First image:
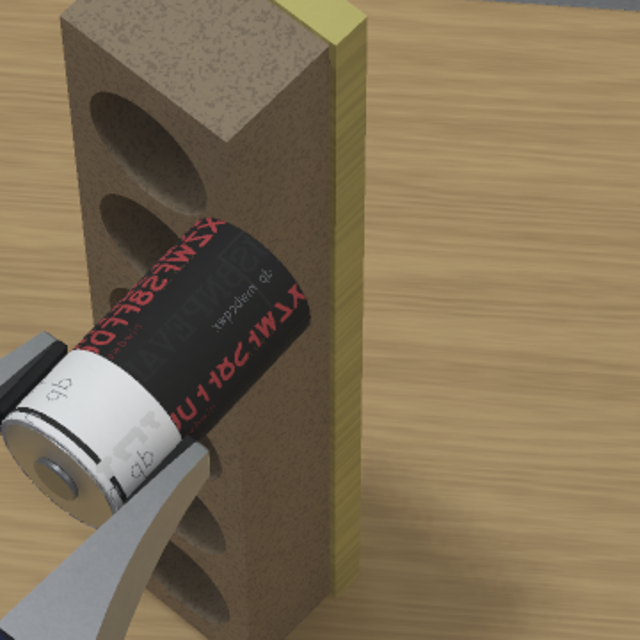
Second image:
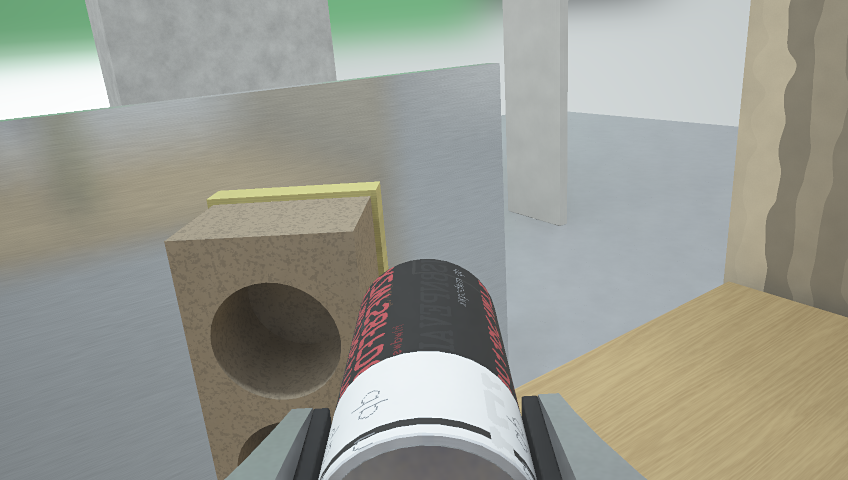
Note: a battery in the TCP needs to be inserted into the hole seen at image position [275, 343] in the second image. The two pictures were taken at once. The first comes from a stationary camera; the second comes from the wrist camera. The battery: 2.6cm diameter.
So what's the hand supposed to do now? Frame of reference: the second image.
Tilt the battery's back end 2.2° to the left, pivoting on its tip. Move the battery 27.2 mm to the left and 20.8 mm away from the viewer. Then push it straight in.
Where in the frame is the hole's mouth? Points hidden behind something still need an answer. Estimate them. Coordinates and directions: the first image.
[148, 154]
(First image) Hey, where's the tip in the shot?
[253, 273]
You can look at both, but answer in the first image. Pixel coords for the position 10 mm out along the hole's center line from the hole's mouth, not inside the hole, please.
[109, 191]
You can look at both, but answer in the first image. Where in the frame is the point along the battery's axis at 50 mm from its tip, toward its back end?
[58, 476]
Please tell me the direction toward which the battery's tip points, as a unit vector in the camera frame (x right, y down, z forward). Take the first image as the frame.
[0.63, -0.69, 0.36]
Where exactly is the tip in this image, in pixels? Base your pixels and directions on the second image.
[427, 321]
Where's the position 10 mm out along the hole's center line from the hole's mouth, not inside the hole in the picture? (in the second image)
[261, 368]
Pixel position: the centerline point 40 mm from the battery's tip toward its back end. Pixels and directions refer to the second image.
[427, 470]
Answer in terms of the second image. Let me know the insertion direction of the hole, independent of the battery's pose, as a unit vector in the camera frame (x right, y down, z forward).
[0.04, -0.32, 0.95]
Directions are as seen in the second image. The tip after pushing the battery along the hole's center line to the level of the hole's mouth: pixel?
[429, 300]
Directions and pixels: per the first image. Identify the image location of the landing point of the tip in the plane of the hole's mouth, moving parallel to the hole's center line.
[289, 238]
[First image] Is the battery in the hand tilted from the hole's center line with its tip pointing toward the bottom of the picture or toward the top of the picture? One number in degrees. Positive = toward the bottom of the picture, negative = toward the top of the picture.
-2.2
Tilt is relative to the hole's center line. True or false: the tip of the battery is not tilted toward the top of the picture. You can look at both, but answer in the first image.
False
